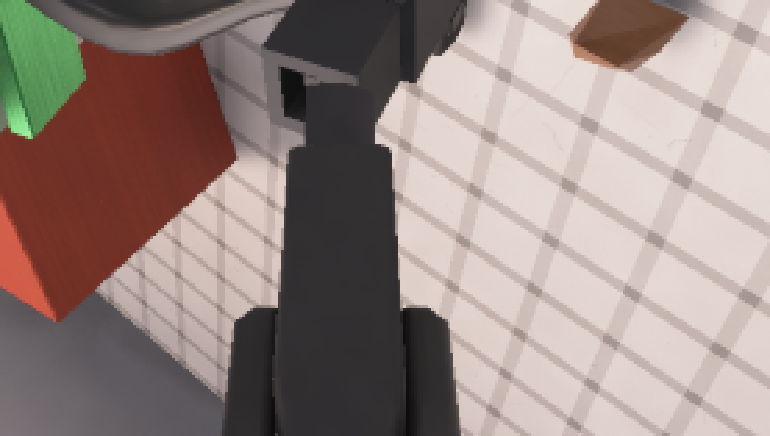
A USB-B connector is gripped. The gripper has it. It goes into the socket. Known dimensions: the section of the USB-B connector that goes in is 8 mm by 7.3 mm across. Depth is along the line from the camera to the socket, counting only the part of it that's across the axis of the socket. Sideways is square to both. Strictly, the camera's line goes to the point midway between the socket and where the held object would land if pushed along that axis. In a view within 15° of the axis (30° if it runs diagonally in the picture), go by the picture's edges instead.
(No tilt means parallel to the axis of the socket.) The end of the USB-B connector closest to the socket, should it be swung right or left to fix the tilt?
It should be swung right.
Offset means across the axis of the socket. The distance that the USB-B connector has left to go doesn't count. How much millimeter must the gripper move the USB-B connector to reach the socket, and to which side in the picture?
3.5 mm to the left
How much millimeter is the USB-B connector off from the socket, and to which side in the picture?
3.5 mm to the right
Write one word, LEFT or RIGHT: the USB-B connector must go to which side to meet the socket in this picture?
LEFT
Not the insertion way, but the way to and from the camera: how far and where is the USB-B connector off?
6.5 mm too close to the camera
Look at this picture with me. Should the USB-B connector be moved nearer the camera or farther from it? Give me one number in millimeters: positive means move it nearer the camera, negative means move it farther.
-6.5 mm
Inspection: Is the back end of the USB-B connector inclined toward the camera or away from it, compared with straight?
The back end is inclined 19° toward the camera.
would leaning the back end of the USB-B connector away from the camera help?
yes
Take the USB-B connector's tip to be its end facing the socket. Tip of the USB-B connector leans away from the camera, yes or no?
Yes
